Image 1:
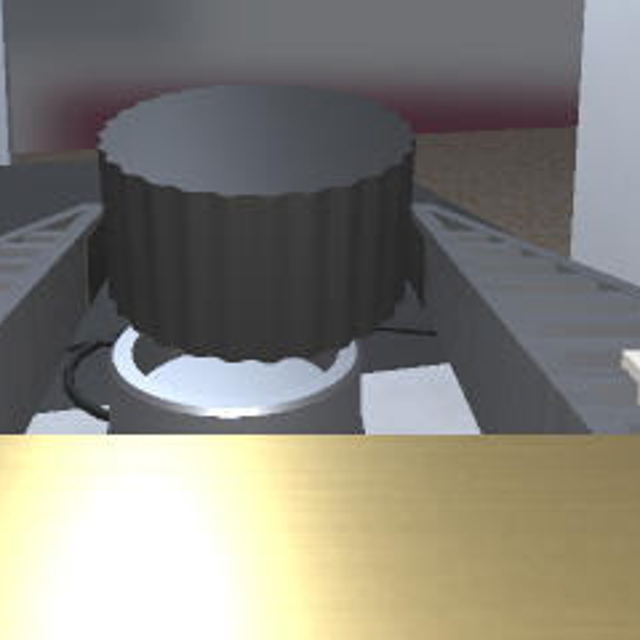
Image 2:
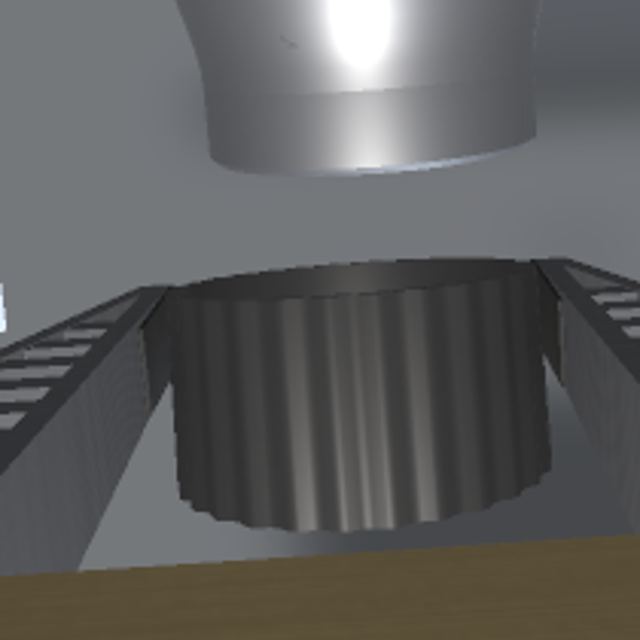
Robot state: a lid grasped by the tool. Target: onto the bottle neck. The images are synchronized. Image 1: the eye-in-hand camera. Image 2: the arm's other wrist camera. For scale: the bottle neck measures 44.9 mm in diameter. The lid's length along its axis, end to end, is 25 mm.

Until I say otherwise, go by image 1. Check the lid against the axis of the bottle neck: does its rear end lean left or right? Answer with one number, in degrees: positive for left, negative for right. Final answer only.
0
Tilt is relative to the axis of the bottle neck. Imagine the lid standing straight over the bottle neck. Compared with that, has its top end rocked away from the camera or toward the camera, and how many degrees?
Toward the camera, 10 degrees.
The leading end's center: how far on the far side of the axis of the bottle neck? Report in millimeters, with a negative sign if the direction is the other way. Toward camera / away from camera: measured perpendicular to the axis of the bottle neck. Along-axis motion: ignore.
-7
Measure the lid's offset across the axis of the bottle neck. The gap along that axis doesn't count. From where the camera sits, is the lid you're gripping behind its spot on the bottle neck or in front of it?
In front
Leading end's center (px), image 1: x=257, y=270
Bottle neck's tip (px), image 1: x=235, y=344
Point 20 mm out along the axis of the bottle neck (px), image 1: x=235, y=236
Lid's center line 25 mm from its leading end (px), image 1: x=256, y=130
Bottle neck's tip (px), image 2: x=373, y=148
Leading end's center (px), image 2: x=351, y=275
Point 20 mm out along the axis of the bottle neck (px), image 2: x=383, y=287
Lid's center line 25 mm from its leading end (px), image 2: x=365, y=463
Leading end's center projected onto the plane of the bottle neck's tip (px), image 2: x=342, y=157
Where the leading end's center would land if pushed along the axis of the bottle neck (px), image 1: x=258, y=361
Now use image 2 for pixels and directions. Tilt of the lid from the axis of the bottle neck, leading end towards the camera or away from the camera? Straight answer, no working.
Away
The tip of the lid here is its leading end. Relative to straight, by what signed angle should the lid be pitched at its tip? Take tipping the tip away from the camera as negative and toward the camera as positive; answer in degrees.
+11°
